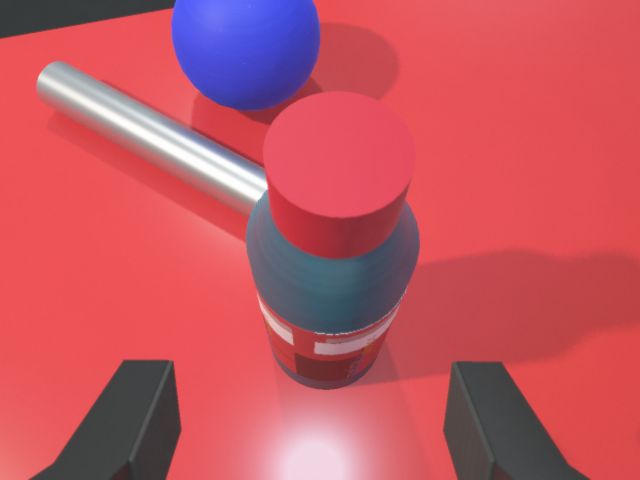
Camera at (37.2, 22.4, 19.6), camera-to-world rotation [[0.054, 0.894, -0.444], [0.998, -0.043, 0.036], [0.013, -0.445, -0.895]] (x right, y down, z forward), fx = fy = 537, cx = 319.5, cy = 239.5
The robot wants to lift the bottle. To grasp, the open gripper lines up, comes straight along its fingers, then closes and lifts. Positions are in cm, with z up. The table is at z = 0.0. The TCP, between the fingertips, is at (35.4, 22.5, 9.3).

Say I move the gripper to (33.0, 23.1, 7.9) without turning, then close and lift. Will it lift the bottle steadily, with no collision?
No.
